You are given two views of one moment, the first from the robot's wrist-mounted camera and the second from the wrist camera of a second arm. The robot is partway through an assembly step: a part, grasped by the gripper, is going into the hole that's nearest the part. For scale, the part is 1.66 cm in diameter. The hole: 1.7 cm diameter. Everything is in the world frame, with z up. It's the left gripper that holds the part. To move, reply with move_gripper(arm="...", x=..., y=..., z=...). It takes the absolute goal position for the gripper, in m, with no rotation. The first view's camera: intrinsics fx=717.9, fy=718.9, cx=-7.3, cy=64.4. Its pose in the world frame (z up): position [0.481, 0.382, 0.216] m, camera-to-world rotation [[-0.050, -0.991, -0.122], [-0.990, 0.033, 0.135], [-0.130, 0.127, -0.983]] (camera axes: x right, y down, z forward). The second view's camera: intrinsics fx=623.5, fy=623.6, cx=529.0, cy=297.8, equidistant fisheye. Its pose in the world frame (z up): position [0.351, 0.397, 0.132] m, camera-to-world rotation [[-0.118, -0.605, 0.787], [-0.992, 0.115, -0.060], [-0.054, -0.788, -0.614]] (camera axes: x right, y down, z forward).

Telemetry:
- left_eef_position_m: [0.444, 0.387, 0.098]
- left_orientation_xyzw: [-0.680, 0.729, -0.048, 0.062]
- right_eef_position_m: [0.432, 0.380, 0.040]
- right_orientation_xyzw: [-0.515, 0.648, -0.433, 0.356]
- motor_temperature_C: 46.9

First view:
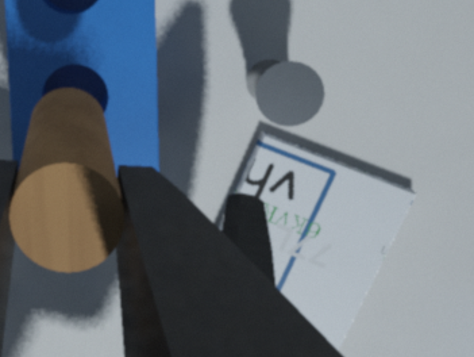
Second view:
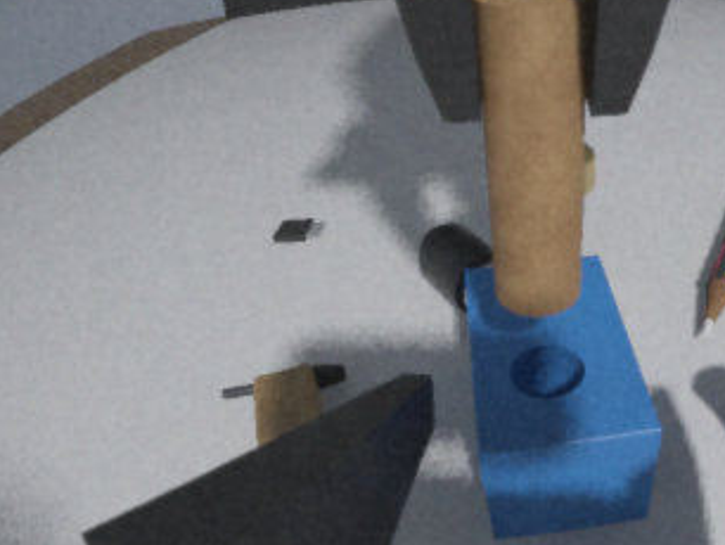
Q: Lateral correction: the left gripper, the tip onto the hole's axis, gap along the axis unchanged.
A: move_gripper(arm="left", x=0.446, y=0.386, z=0.098)

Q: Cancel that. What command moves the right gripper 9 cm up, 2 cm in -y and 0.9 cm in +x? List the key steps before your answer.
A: Now at [0.432, 0.380, 0.040]
Move by [0.009, -0.020, 0.090]
x: 0.432 + 0.009 = 0.441
y: 0.380 - 0.020 = 0.360
z: 0.040 + 0.090 = 0.130
Final answer: move_gripper(arm="right", x=0.441, y=0.360, z=0.130)
